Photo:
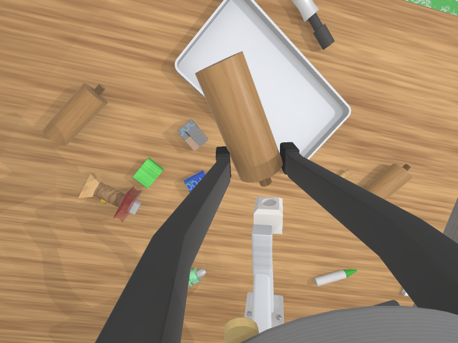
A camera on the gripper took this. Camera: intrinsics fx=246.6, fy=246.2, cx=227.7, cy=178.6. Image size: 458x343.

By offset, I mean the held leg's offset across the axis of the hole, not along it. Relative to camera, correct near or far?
Near

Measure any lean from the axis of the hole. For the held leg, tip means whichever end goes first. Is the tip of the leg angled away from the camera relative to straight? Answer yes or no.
yes

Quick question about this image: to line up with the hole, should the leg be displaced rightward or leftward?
It should be displaced rightward.

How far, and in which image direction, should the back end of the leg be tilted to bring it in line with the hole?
19° to the right

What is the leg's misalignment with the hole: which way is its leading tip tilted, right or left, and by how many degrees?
Right, 19 degrees

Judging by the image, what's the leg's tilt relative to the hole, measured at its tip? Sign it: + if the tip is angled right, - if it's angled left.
19°
